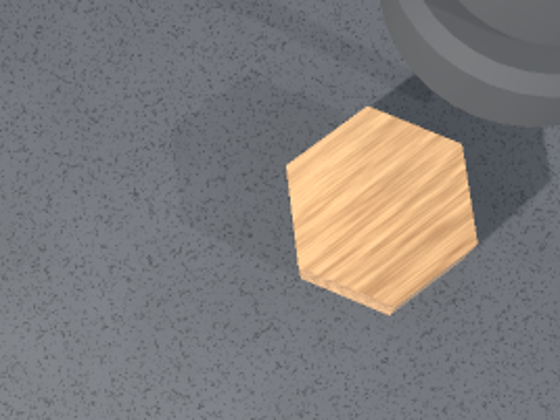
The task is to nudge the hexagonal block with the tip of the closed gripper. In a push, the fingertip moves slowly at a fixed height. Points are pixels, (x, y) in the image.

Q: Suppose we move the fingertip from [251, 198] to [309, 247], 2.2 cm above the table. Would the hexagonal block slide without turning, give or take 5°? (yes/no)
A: no
